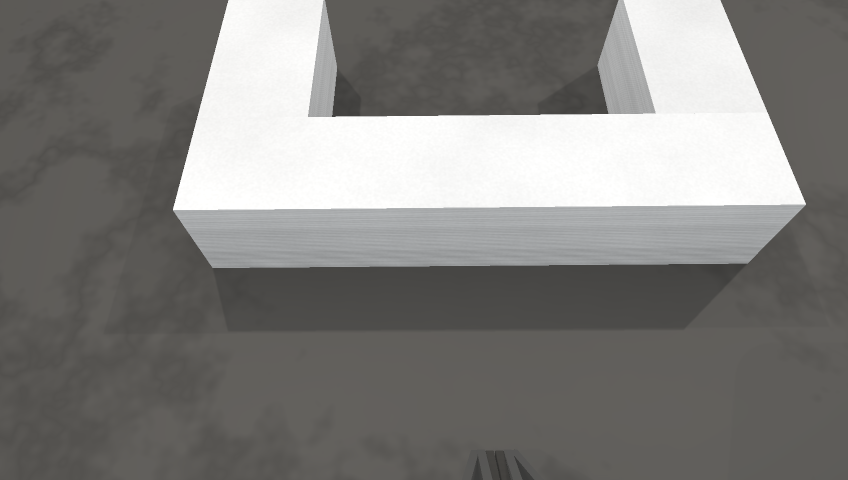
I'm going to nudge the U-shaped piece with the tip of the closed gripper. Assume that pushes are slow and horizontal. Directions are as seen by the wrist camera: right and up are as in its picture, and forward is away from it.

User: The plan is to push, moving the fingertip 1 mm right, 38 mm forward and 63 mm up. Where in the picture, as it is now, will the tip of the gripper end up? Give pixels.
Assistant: (480, 174)

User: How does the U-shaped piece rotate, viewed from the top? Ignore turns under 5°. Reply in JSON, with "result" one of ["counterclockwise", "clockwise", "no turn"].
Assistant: {"result": "no turn"}
